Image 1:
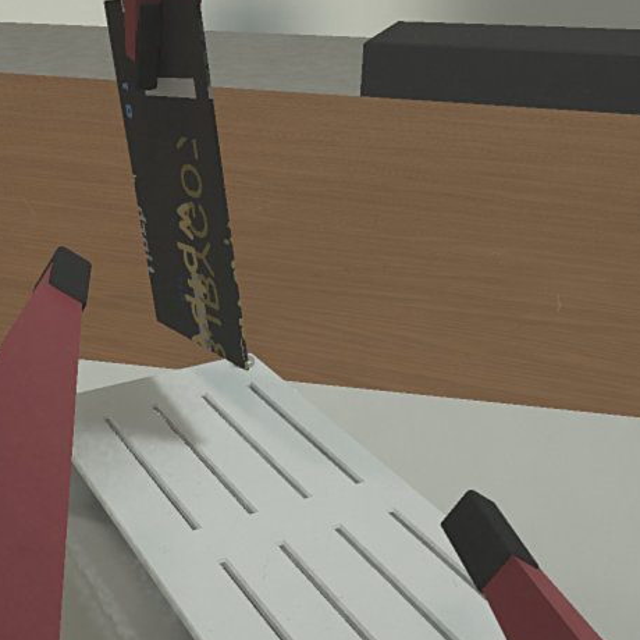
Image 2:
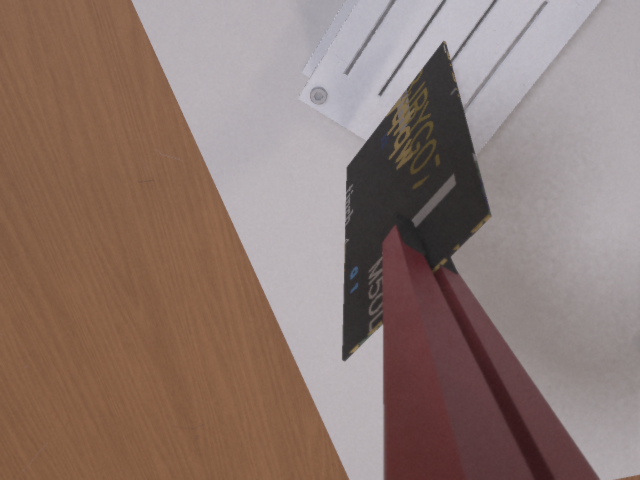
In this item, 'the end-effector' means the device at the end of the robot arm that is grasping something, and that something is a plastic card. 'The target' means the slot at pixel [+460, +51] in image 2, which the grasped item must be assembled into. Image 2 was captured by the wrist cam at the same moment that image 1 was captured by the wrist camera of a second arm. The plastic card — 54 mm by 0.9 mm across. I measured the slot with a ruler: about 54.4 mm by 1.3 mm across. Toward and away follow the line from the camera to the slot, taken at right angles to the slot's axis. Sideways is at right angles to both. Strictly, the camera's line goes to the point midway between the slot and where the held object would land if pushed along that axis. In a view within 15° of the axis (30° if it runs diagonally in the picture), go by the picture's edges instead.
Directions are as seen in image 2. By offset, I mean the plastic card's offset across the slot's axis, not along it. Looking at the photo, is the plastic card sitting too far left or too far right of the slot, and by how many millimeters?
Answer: Too far left, 27.2 mm
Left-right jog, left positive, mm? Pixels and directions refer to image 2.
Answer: -27.2 mm
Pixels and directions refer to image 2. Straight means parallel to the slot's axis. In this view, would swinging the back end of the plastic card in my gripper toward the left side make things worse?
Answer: Yes
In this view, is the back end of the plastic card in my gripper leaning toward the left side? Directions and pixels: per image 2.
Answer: Yes
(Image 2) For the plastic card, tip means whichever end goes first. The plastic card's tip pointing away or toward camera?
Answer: toward
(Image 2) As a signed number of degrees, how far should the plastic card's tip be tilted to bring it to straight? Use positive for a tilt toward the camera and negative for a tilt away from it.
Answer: -8°
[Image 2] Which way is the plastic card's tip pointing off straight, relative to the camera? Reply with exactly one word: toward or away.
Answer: toward
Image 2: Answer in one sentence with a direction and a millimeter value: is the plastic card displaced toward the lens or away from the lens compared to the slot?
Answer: It is displaced 2.3 mm away from the lens.
